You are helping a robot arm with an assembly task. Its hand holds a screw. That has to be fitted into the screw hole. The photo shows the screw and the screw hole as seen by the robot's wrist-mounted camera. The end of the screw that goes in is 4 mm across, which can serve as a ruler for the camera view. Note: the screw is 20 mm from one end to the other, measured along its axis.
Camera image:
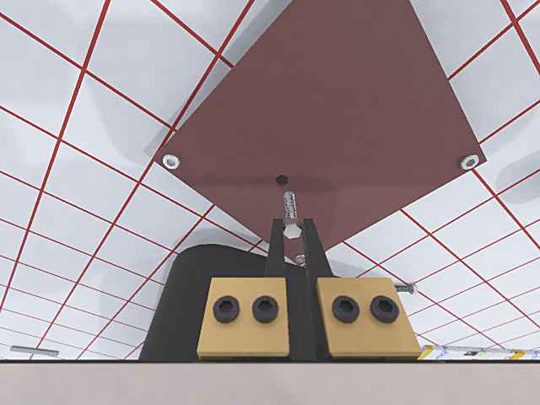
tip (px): [289, 195]
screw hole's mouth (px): [281, 181]
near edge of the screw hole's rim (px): [281, 176]
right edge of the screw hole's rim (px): [288, 181]
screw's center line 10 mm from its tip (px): [290, 212]
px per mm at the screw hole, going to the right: 2.5
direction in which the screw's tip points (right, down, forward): [0.00, -0.62, 0.78]
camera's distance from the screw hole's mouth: 10.8 cm
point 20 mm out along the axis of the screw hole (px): [283, 213]
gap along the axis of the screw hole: 9 mm
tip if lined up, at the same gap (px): [282, 195]
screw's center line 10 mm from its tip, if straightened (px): [290, 212]
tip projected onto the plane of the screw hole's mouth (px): [287, 181]

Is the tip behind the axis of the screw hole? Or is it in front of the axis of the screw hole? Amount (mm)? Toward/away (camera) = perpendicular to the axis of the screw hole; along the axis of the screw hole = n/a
0 mm

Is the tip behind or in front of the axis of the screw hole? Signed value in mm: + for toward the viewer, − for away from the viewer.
0
